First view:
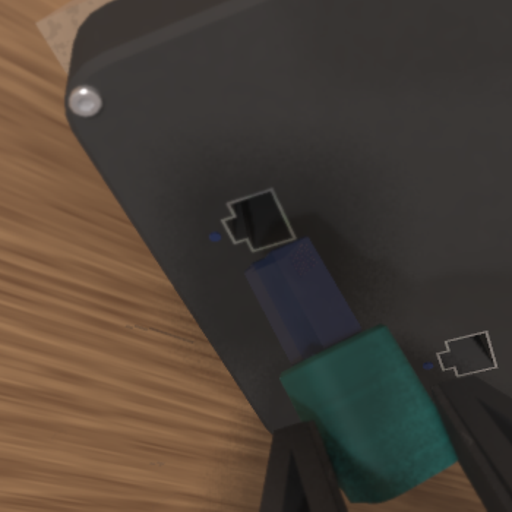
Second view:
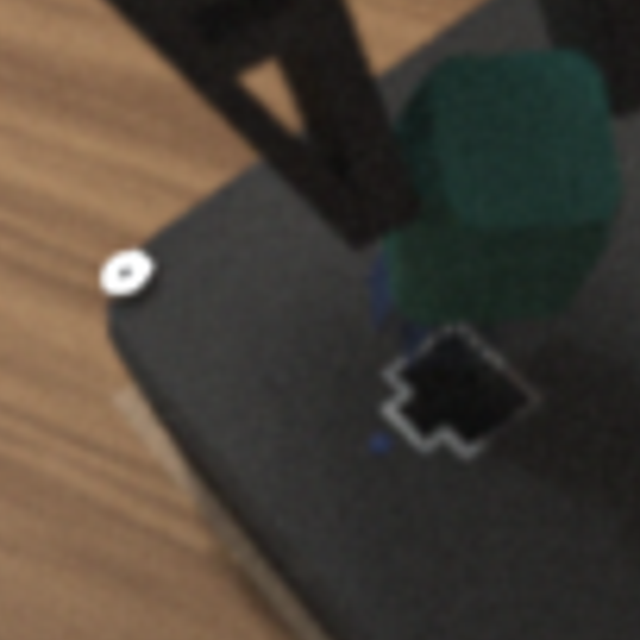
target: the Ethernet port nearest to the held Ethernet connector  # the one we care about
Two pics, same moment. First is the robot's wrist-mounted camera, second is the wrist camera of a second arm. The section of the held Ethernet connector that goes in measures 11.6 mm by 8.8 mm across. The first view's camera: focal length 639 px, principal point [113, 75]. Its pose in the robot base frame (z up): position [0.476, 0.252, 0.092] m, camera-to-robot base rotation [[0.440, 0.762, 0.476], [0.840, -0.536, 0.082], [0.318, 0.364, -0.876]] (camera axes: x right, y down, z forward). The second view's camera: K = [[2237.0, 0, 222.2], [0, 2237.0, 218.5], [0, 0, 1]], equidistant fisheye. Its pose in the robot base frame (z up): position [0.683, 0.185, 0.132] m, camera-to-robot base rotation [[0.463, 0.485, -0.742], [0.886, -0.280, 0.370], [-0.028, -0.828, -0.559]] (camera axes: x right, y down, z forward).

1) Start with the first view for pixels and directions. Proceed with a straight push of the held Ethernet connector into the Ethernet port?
No. Tilt the held Ethernet connector's back end 15.9° to the left and 31.6° toward the viewer, pivoting on its leading end. Twist it 26.5° anticlockwise, as seen from its back end. Shift the held Ethernet connector 1.2 mm to the left and 1.5 mm away from the viewer. Then push it straight in.
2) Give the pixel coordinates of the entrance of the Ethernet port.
[261, 221]
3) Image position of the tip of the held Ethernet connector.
[277, 254]
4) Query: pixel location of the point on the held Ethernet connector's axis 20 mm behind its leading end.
[348, 383]
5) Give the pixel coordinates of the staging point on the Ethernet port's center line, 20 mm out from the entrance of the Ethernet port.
[285, 321]
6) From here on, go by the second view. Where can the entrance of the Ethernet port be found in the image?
[461, 387]
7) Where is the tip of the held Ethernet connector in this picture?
[435, 302]
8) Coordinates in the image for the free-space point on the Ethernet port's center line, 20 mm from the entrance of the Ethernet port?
[389, 233]
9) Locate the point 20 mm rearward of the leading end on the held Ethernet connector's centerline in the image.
[486, 208]
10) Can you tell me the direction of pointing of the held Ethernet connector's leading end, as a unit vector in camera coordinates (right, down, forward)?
[-0.11, 0.39, 0.92]
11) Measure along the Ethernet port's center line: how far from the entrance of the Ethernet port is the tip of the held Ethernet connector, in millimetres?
9.0 mm
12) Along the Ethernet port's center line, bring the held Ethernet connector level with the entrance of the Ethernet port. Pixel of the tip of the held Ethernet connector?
[466, 369]
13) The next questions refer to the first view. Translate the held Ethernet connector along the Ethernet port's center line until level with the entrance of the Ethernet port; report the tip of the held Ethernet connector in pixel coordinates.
[267, 213]
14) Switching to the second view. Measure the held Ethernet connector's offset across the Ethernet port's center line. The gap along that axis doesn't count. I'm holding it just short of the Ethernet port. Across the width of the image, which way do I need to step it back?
To the left.
